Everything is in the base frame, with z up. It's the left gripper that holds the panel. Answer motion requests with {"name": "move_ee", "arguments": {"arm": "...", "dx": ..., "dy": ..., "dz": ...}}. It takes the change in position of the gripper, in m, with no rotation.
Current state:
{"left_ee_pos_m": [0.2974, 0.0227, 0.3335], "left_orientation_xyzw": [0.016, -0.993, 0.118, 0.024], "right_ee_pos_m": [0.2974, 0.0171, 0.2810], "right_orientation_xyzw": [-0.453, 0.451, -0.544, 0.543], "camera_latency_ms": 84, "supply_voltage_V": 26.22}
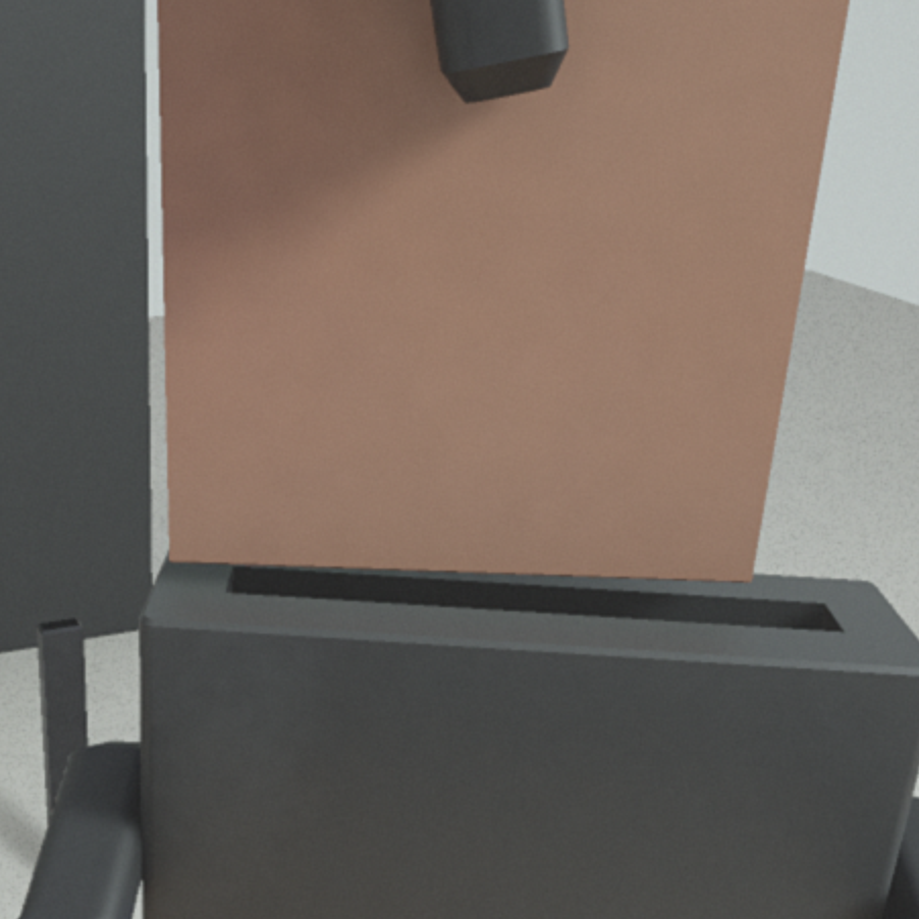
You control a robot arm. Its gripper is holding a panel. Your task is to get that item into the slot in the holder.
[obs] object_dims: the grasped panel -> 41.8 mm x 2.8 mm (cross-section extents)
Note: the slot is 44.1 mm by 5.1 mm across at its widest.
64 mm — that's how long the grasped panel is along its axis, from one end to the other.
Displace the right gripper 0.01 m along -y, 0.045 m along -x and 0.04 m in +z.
{"name": "move_ee", "arguments": {"arm": "right", "dx": -0.0450, "dy": -0.0100, "dz": 0.0400}}
